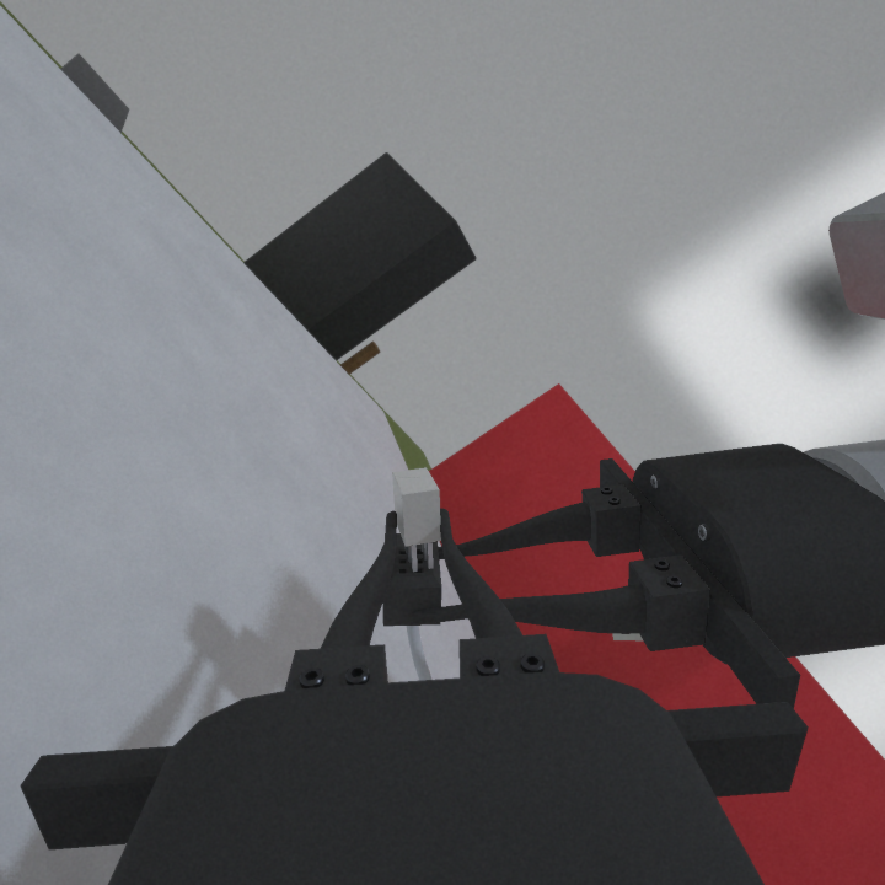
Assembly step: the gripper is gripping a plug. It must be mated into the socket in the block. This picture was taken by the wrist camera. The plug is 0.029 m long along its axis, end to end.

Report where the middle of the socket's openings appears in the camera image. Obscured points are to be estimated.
[410, 560]
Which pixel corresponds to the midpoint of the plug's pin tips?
[419, 560]
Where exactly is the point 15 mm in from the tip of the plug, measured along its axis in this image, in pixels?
[416, 519]
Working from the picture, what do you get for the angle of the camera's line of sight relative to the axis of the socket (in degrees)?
55
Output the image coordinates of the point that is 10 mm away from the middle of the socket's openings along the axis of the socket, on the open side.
[411, 534]
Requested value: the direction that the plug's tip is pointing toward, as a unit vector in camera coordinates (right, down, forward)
[0.03, 0.93, 0.36]
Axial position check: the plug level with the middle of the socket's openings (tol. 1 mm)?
Yes
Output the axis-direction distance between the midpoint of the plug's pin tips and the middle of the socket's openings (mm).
0.5
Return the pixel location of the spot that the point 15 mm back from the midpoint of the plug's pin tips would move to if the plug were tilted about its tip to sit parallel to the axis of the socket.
[419, 519]
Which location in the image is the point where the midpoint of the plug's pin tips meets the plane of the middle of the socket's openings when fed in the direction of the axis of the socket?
[419, 561]
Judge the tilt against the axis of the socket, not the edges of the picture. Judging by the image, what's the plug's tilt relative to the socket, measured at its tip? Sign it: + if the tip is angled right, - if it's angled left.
3°
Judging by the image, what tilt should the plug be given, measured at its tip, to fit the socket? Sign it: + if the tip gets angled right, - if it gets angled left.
-3°
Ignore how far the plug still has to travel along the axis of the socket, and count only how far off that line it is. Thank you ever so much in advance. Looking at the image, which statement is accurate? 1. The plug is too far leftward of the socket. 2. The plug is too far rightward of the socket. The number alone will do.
2
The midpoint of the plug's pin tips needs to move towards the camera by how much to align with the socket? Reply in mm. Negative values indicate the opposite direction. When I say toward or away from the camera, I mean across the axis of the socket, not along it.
-0.2
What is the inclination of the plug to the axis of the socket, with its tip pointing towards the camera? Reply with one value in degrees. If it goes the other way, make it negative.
1
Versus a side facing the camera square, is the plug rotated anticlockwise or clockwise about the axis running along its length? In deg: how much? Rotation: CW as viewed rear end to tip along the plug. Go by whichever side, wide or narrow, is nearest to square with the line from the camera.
11° anticlockwise
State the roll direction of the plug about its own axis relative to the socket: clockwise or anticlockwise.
Anticlockwise
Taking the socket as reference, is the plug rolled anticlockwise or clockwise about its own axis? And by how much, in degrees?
12° anticlockwise
